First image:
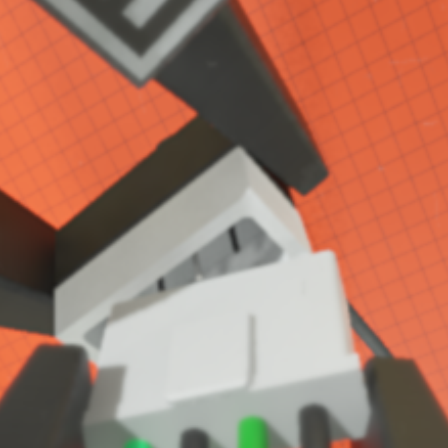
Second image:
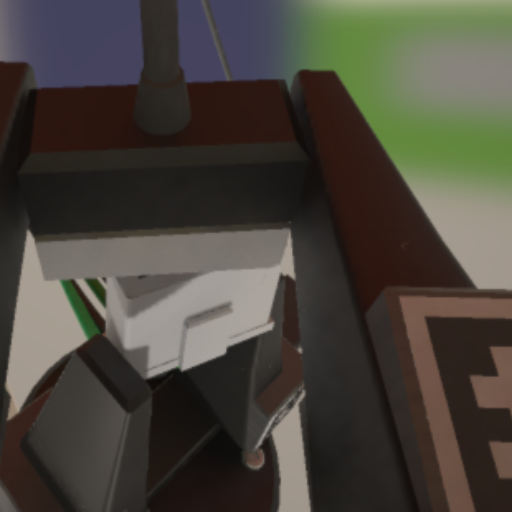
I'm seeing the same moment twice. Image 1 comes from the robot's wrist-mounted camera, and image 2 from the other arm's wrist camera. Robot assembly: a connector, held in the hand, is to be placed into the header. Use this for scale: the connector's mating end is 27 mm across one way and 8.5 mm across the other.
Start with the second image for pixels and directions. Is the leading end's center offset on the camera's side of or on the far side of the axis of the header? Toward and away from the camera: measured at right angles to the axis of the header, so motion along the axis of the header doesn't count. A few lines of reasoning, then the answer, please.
The second image: leading end at (199, 249), header at (160, 232)
The first image: leading end at (228, 305), header at (182, 298)
Let g be the gap along the axis, d the offset away from the second image's camera, and s the offset to the right in the second image
s ≈ 5.9 mm
In the second image it looks 2.5 mm out along the axis: 0.55 g - 0.83 d + 0.05 s = 2.5
In the first image it looks 1.6 mm out along the axis: 0.67 g + 0.56 d - 0.49 s = 1.6
Solving: g = 5.7 mm, d = 1.1 mm
Answer: Far side
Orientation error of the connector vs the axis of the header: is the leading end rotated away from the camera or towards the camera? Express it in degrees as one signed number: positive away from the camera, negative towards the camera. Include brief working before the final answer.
Leading end at (199, 249)
20 mm back along its center line: (188, 332)
If it were straight, that would be at (193, 312)
The difference has a component of 22.2 px towards the camera
At about 5.56 px/mm, that's 22.2 / 5.56 = 4.0 mm
Its tail end leans asin(4.0 / 20) = 12° that way, so its leading end points away from the camera
Answer: +12
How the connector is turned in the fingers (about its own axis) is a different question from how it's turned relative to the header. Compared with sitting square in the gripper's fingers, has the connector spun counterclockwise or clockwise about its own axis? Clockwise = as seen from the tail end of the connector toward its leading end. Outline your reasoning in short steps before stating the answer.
Across its leading end, its midline runs from (115, 276) to (274, 226)
Square in the fingers, that would run from (132, 298) to (255, 209)
So it's rolled about 19° counterclockwise
Answer: Counterclockwise
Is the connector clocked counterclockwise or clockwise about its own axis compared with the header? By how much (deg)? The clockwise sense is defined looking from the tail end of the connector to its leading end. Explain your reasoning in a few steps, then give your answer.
Across its leading end, its midline runs from (115, 276) to (274, 226)
Matched to the header, that would run from (109, 251) to (287, 248)
So it's rolled about 21° clockwise
Answer: 21 deg clockwise
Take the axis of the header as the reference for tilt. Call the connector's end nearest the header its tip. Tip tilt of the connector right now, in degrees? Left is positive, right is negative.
-2°
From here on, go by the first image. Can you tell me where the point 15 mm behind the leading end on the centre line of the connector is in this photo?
(225, 391)
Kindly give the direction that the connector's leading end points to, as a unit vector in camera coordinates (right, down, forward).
[0.02, -0.69, 0.72]
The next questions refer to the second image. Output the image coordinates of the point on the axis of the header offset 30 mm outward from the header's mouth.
(158, 327)
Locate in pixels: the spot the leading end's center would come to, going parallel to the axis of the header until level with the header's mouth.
(202, 228)
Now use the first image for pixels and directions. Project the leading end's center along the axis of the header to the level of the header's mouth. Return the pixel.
(221, 273)
